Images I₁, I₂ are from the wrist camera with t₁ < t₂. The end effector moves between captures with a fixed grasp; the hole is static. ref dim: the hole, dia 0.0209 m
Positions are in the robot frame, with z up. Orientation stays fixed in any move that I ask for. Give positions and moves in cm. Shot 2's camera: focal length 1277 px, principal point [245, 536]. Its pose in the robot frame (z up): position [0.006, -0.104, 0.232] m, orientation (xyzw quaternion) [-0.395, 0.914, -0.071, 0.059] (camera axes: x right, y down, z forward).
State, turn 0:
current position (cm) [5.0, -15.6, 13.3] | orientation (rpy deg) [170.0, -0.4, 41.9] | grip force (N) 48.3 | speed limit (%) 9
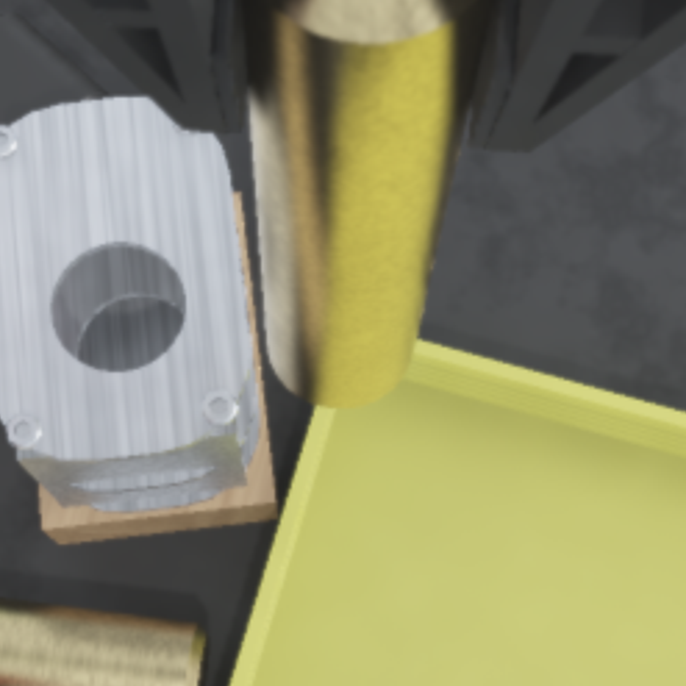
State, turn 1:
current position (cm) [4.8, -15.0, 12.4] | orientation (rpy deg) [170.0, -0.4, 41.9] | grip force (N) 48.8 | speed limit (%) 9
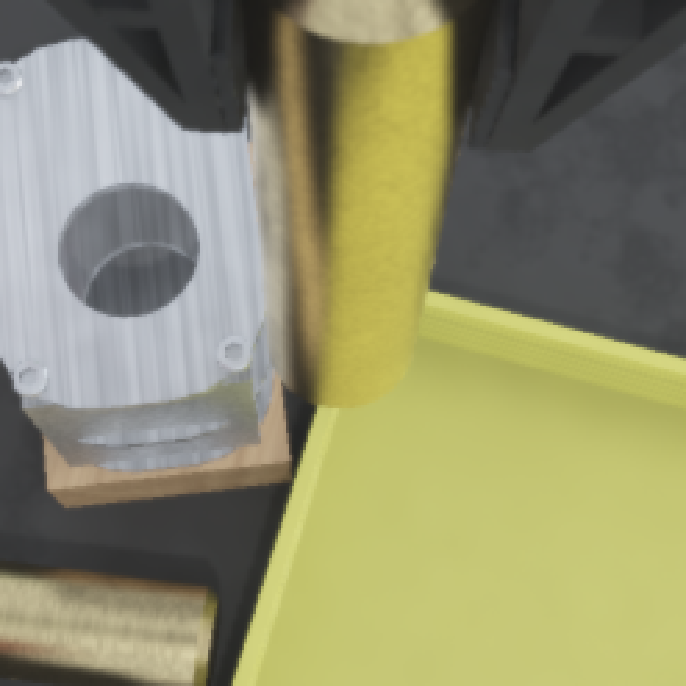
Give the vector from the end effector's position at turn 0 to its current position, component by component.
[-0.2, 0.6, -0.9]
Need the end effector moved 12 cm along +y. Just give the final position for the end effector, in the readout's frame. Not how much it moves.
[4.8, -3.0, 12.4]
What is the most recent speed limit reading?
9%
